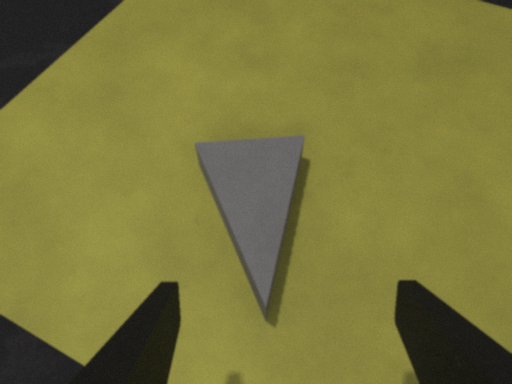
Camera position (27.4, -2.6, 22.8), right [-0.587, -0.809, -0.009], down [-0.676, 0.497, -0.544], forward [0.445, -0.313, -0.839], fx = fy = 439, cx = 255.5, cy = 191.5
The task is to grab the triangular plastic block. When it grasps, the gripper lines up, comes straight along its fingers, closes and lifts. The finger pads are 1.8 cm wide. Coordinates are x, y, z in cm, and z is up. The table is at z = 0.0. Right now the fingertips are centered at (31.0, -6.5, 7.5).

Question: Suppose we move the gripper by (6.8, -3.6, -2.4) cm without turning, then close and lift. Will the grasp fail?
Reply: Yes

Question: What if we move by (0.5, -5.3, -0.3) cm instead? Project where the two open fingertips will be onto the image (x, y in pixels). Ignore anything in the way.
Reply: (288, 218) and (478, 217)

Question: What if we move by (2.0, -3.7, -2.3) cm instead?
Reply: (236, 235) and (408, 234)

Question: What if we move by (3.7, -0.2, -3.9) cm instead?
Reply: (157, 264) and (320, 263)

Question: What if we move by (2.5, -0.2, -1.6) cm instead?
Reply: (159, 264) and (345, 262)

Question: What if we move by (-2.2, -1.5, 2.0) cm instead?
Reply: (248, 308) and (499, 306)

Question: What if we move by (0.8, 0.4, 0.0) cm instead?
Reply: (158, 290) and (371, 289)

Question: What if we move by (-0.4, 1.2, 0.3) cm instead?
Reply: (151, 327) and (379, 326)

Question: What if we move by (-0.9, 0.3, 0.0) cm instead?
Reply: (184, 326) and (407, 324)
